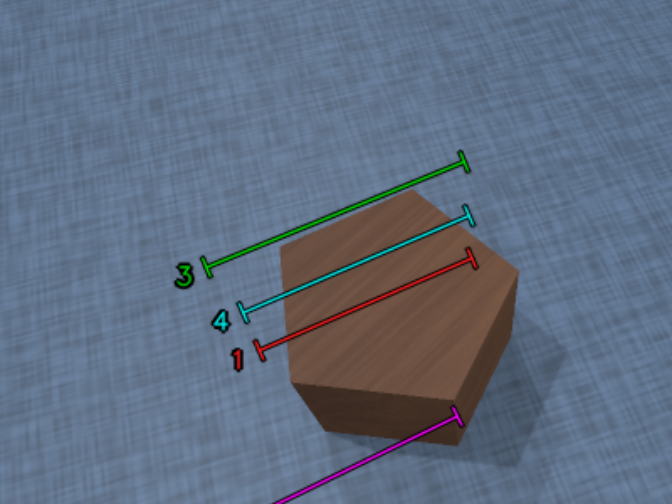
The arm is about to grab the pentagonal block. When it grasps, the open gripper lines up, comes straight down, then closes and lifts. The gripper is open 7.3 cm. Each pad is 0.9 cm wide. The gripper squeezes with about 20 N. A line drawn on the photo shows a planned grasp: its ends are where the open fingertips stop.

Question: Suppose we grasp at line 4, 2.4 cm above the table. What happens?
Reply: It's held firmly, and lifts cleanly.
